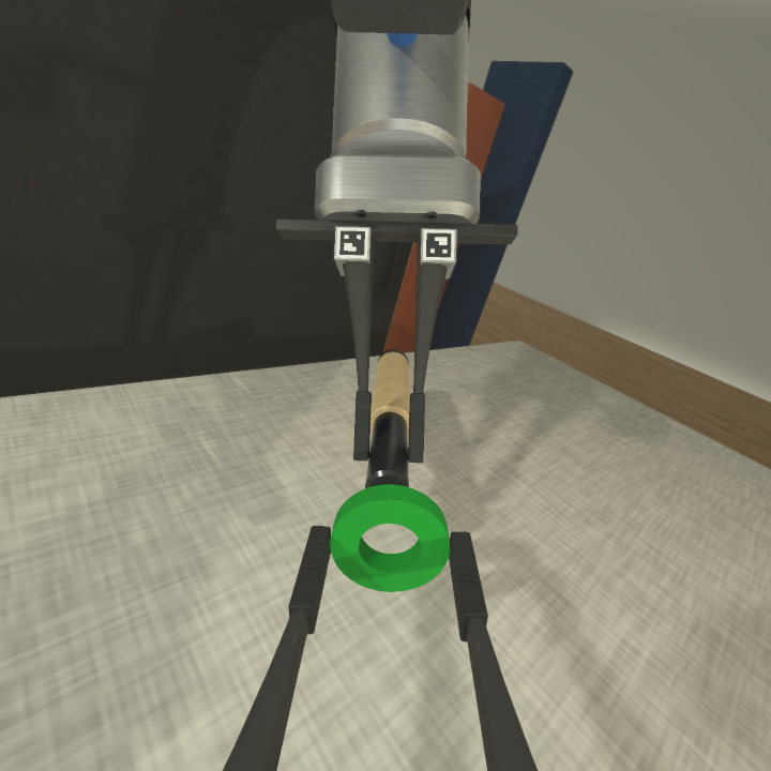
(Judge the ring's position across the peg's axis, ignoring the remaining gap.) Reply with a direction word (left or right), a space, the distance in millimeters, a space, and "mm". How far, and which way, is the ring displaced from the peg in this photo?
right 2.1 mm
